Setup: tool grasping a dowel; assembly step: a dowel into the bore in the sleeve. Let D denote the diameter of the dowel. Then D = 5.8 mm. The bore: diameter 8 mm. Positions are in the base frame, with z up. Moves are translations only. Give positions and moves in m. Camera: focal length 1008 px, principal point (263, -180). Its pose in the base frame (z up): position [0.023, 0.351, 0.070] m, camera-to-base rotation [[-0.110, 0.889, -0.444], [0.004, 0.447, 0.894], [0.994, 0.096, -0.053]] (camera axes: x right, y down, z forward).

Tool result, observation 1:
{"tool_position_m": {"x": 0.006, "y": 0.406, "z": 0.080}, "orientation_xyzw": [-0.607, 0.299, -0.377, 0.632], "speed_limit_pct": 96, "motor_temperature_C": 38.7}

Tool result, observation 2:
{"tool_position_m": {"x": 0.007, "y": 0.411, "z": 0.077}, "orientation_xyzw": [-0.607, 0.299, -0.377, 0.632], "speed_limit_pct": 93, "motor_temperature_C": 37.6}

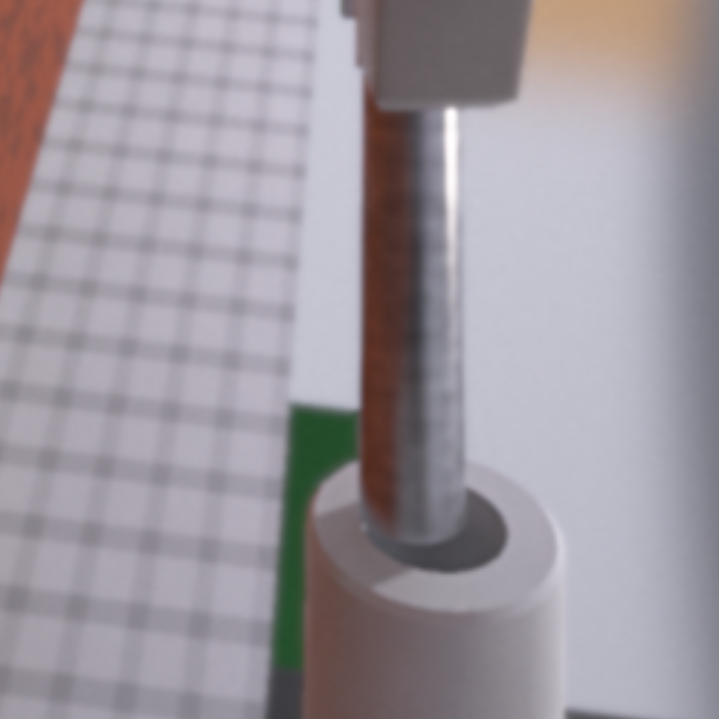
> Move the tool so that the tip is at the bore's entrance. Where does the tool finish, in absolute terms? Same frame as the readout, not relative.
{"x": 0.007, "y": 0.411, "z": 0.078}
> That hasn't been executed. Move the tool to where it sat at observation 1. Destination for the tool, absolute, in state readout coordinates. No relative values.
{"x": 0.006, "y": 0.406, "z": 0.080}
